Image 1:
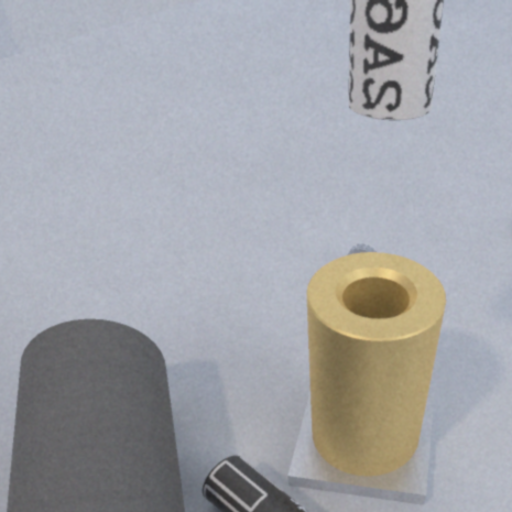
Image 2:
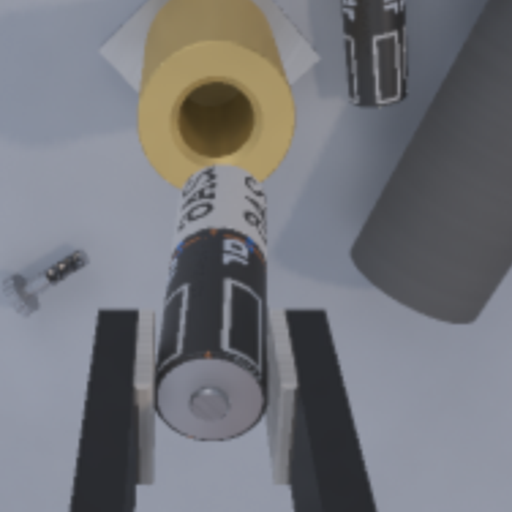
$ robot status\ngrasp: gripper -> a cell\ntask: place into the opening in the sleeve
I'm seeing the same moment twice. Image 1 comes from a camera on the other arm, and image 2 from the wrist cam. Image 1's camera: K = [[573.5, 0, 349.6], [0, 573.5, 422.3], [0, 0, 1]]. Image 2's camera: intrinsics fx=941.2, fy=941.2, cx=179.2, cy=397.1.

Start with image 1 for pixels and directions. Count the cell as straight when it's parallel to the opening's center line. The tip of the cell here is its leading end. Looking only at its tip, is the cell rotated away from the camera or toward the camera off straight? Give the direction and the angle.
Toward the camera, 6°

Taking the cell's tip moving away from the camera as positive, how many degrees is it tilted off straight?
-6°
